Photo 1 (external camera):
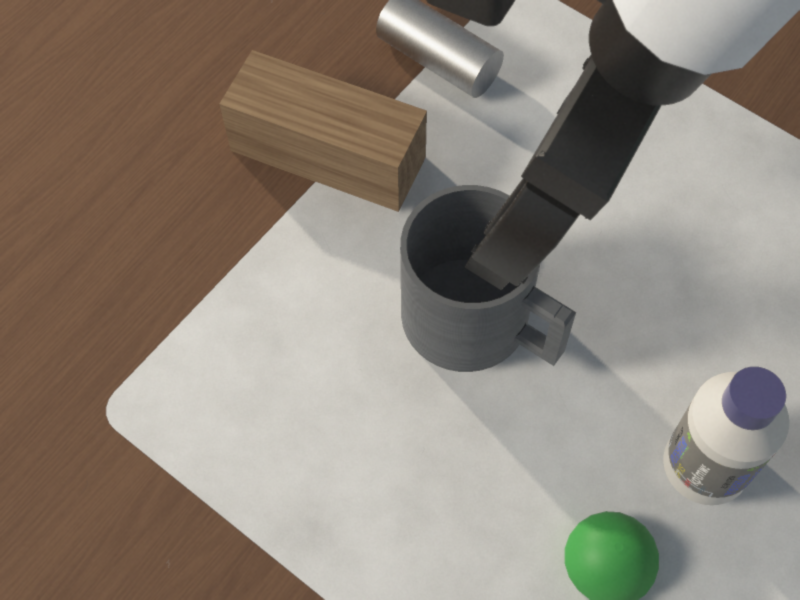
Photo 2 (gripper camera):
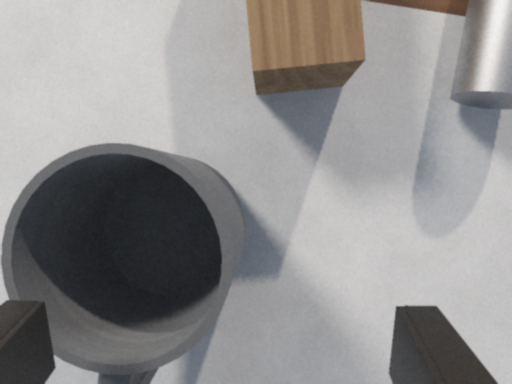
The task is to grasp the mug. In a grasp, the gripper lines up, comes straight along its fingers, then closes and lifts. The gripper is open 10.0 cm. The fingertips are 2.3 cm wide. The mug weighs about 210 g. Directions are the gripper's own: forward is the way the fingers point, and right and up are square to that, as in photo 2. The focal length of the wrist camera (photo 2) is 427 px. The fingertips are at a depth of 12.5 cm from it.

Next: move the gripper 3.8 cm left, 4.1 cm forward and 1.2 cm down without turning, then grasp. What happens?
It's held firmly, and lifts cleanly.
